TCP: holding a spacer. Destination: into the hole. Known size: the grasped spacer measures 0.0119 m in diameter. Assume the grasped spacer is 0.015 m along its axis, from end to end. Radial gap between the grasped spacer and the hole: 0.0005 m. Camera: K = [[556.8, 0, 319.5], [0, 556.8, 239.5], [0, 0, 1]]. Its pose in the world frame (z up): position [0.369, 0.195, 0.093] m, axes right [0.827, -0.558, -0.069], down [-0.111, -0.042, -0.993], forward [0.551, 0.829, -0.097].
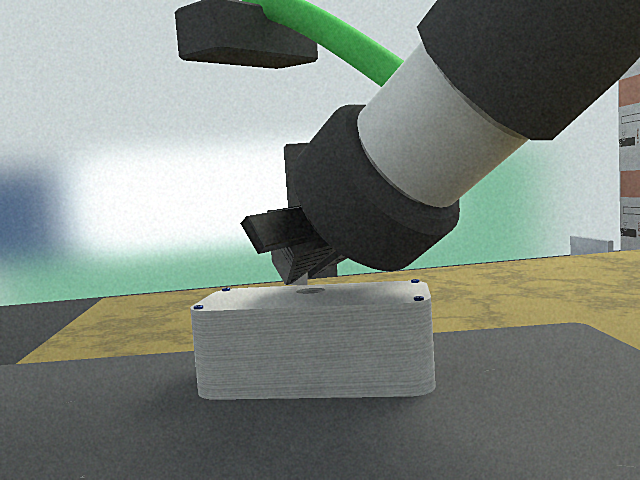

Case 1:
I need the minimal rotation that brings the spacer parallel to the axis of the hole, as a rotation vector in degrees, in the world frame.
[4, -10, 0]
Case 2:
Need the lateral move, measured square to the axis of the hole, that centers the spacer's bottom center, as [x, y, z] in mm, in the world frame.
[2.7, -9.5, 0.0]
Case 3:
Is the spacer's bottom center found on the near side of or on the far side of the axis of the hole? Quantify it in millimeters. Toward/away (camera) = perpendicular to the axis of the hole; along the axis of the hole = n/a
Unclear from this view: probably between 1.0 mm to the near side and 11.0 mm to the far side. I'd look again from closer, or from another side.
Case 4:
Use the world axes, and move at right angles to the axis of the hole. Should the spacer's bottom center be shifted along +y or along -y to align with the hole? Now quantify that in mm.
9.5 mm -y
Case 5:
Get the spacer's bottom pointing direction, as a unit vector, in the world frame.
[-0.17, -0.07, -0.98]
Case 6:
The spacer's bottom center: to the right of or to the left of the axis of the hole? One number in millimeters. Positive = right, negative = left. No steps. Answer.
-7.3
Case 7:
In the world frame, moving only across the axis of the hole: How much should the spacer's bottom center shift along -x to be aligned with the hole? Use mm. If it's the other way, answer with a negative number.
-2.7
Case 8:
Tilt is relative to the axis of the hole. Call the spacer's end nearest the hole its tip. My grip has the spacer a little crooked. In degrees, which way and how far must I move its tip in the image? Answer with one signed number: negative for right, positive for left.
-6.0°
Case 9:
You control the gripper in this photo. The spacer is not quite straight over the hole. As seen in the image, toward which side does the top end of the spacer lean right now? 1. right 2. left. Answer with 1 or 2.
1
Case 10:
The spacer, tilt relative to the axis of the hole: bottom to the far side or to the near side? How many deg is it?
8.8 degrees to the near side
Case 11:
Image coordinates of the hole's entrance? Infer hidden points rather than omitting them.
(310, 290)
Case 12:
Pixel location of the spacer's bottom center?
(295, 284)
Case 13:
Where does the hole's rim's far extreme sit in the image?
(310, 288)
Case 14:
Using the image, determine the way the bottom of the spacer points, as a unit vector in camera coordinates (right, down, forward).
[-0.03, 1.00, -0.06]
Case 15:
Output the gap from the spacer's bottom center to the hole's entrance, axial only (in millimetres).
2.3
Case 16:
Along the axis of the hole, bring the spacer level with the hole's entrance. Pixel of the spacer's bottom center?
(296, 289)
